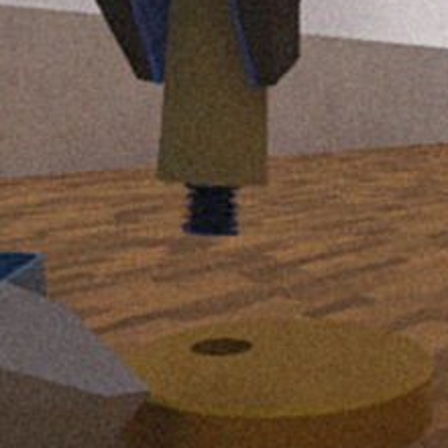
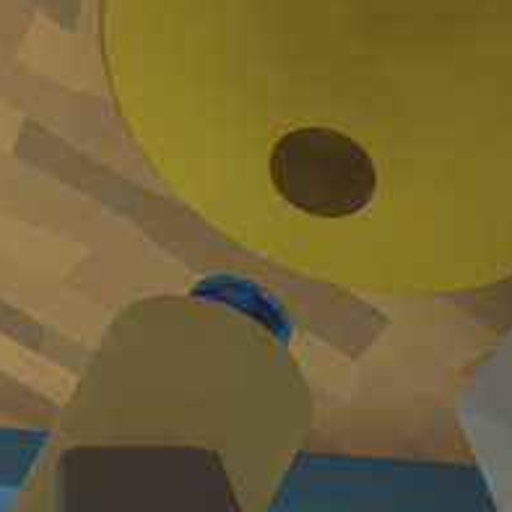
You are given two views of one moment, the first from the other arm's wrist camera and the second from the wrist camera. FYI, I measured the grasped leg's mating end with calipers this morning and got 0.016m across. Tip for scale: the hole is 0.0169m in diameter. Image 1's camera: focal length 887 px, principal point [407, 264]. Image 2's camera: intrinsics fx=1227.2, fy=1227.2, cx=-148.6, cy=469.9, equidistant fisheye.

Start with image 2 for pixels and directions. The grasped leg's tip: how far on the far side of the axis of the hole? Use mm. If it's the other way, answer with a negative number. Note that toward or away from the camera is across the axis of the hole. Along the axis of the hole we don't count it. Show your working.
Image 2: tip at [239, 318], hole at [322, 173]
Image 1: tip at [210, 233], hole at [221, 346]
Let g be the gap along the axis, d the offset away from image 2's camera, and s the offset to the right in image 2
s ≈ -4.9 mm
In image 2 it looks 22.6 mm out along the axis: 0.61 g + 0.79 d + 0.02 s = 22.6
In image 1 it looks 30.7 mm out along the axis: 0.96 g + 0.14 d - 0.24 s = 30.7
Solving: g = 29.9 mm, d = 5.6 mm
Answer: 5.6
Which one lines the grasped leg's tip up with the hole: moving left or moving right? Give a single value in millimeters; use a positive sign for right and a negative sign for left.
4.9
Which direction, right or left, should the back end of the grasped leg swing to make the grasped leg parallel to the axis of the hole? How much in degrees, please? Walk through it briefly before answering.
Tip at [239, 318]
20 mm back along its center line: [188, 416]
If it were straight, that would be at [200, 423]
The difference has a component of 14.5 px left
At about 7.78 px/mm, that's 14.5 / 7.78 = 1.9 mm
Its back end leans asin(1.9 / 20) = 5° that way, so its tip points right
Answer: 5° right
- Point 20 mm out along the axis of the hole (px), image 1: [220, 274]
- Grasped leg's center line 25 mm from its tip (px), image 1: [214, 141]
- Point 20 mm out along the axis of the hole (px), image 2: [296, 256]
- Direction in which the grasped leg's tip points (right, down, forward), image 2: [0.52, -0.70, 0.50]
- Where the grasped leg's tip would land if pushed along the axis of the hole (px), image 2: [283, 189]
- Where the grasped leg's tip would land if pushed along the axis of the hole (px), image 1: [213, 340]
